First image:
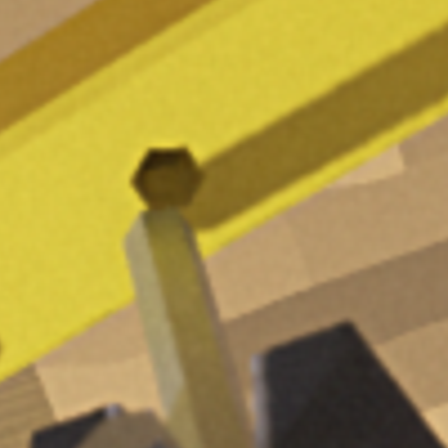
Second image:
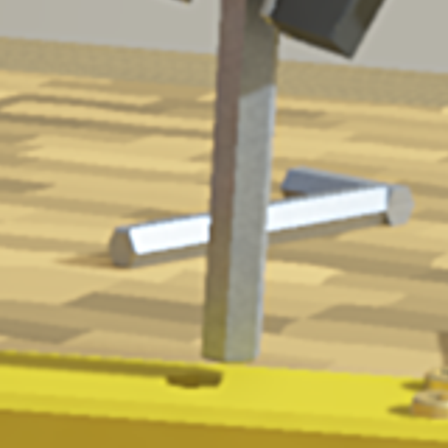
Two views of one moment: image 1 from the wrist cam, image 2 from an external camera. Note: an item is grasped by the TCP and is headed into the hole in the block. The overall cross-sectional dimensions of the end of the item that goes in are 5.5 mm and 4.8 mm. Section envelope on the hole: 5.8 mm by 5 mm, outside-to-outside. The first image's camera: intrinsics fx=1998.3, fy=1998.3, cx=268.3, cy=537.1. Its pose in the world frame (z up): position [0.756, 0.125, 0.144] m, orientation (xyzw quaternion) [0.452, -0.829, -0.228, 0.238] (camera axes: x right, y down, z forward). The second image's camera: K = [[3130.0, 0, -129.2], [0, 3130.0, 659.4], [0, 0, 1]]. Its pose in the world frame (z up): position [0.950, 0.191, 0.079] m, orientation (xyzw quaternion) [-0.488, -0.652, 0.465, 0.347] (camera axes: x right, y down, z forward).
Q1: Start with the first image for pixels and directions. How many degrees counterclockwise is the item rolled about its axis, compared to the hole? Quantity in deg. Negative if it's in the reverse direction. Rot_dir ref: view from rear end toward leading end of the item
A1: 0
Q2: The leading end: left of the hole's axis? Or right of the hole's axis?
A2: left
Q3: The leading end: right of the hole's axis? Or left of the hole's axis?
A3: left
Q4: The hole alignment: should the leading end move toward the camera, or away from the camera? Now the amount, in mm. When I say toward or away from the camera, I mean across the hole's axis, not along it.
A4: 3 mm toward
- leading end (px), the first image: [158, 236]
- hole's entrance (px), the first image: [167, 178]
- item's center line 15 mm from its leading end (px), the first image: [187, 344]
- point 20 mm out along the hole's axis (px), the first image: [213, 316]
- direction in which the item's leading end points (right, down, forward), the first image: [-0.17, -0.60, 0.78]
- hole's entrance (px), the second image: [192, 381]
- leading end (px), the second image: [230, 357]
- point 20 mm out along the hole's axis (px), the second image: [200, 152]
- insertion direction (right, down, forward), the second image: [0.00, 0.95, 0.33]
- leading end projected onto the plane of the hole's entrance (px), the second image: [229, 376]
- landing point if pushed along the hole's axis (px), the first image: [155, 226]
